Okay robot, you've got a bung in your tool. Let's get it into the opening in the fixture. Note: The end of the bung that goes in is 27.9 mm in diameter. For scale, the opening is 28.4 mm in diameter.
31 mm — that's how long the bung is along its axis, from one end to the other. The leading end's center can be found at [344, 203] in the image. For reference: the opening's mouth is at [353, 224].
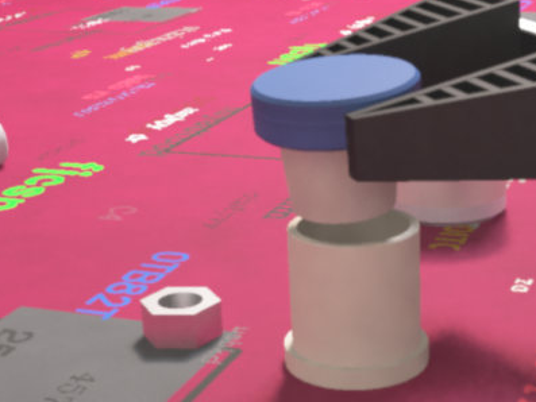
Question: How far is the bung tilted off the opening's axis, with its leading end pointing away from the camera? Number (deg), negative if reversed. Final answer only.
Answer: 4
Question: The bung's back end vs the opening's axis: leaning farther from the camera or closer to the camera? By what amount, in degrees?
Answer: closer, 4°
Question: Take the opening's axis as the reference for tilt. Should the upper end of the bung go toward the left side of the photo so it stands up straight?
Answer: No
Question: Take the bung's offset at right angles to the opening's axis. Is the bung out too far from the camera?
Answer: No
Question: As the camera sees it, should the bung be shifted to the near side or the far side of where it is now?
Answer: the far side
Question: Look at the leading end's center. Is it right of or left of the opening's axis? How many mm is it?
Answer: left, 2 mm
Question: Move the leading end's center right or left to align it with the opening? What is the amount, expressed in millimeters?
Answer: right, 2 mm
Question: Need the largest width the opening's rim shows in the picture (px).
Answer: 115 px
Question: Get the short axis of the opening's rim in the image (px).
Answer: 36 px
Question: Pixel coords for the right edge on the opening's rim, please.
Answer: [410, 223]
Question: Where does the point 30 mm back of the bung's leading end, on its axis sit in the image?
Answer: [334, 81]
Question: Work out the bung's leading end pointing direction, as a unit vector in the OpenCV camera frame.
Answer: [0.09, 0.90, 0.43]
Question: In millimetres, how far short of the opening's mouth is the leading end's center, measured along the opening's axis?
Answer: 7 mm
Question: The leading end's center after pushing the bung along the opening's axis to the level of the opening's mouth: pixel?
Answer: [344, 232]
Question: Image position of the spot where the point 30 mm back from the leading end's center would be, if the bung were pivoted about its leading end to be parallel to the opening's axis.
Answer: [340, 78]
